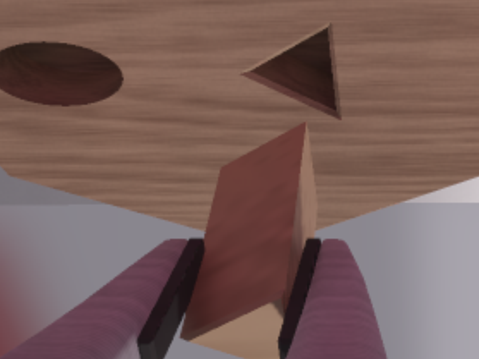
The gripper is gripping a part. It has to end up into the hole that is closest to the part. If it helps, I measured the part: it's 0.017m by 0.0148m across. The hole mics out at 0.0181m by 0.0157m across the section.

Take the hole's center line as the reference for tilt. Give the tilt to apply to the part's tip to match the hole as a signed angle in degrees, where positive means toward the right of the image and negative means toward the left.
+3°

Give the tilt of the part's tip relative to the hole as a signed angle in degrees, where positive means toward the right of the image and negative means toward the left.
-3°

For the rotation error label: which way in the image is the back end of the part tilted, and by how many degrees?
Right, 3°
